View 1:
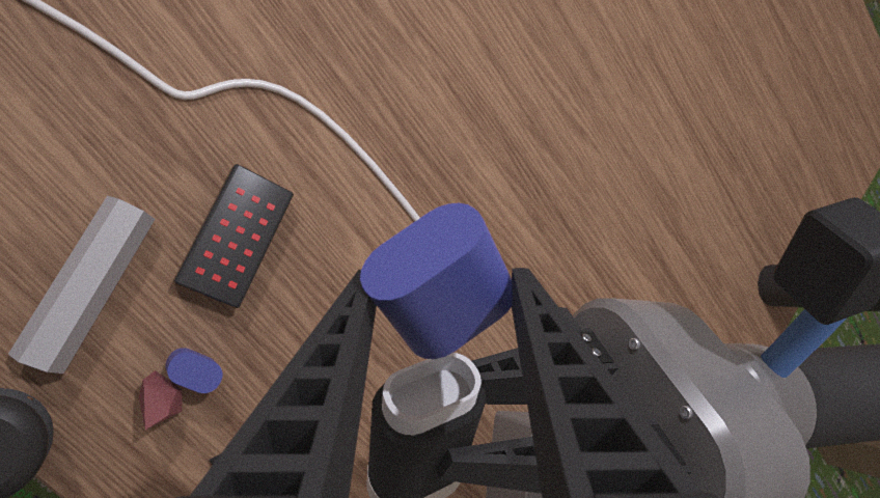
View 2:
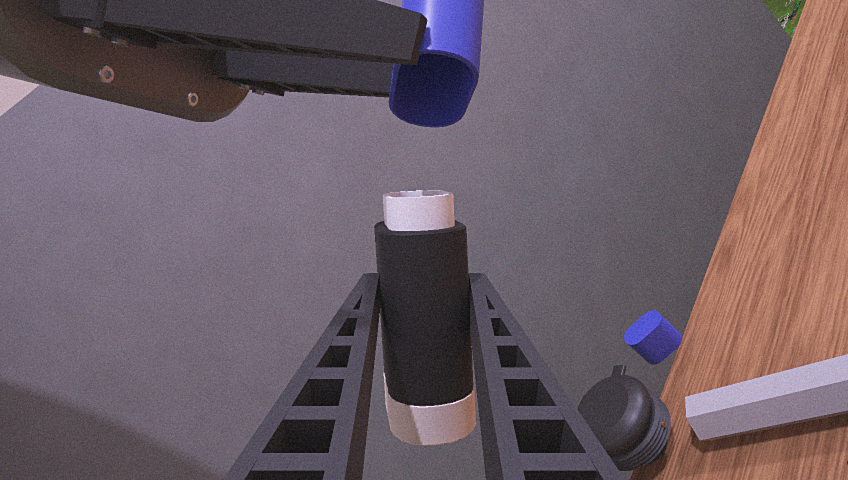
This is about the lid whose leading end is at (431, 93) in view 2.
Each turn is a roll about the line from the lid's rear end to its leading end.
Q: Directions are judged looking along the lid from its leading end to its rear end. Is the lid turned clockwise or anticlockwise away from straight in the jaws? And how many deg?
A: 28° clockwise
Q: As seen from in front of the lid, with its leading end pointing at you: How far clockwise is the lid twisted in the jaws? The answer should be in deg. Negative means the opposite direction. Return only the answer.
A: 28
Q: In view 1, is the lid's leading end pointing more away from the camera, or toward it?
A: away
